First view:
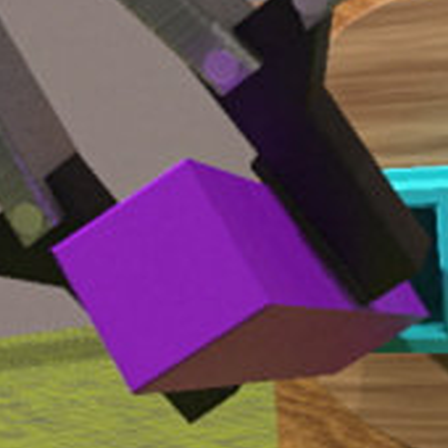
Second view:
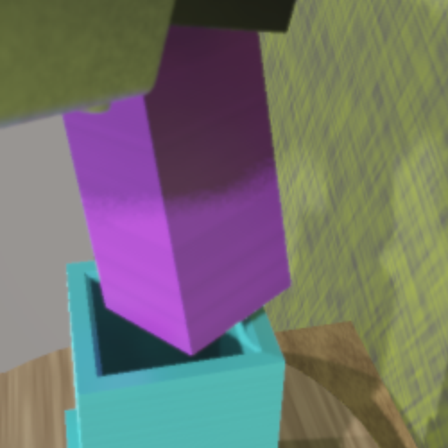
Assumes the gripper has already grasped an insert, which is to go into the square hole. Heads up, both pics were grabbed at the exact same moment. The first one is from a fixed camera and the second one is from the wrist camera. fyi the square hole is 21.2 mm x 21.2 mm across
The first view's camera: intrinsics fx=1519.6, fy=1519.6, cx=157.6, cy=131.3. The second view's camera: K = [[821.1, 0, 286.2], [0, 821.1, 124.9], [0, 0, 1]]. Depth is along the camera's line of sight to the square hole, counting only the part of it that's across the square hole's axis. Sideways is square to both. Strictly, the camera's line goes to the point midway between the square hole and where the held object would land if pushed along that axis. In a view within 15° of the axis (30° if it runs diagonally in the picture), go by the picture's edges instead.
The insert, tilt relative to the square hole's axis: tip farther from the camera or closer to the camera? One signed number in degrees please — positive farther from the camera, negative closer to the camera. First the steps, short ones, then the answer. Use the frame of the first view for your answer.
If it were straight, the insert would be seen about 22° from end-on
It's seen about 12° from end-on
Its back end leans 22 - 12 = 10° closer to the camera, so its tip points farther from the camera
Final answer: 10

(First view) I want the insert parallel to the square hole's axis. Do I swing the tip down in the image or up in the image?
Up

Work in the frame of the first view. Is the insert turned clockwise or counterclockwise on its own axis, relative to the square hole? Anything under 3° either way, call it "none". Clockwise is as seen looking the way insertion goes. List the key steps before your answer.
Across its tip, its midline runs from (323, 250) to (382, 345)
Matched to the square hole, that would run from (351, 241) to (354, 353)
So it's rolled about 31° counterclockwise
Final answer: Counterclockwise

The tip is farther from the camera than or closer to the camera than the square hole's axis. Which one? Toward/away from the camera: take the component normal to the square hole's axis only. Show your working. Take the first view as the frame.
The first view: tip at (352, 297), square hole at (379, 271)
The second view: tip at (199, 298), square hole at (168, 309)
Let g be the gap along the axis, d the offset away from the first view's camera, and s the offset downward in the first view
s ≈ 2.7 mm
In the first view it looks 5.7 mm out along the axis: 0.35 g + 0.94 d - 0.01 s = 5.7
In the second view it looks 1.4 mm out along the axis: 0.76 g - 0.59 d + 0.28 s = 1.4
Solving: g = 4.3 mm, d = 4.5 mm
Final answer: Farther
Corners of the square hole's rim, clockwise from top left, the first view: (317, 212), (435, 207), (443, 333), (326, 333)
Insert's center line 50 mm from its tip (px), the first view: (275, 288)
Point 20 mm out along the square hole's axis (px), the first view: (337, 285)
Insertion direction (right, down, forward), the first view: [0.46, -0.03, 0.89]
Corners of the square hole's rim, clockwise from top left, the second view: (89, 274), (223, 258), (255, 348), (102, 372)
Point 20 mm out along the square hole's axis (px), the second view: (168, 196)
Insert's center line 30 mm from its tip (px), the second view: (164, 104)
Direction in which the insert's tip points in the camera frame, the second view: [0.11, 0.92, 0.37]
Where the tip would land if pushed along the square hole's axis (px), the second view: (198, 321)
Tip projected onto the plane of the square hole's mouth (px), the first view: (361, 294)
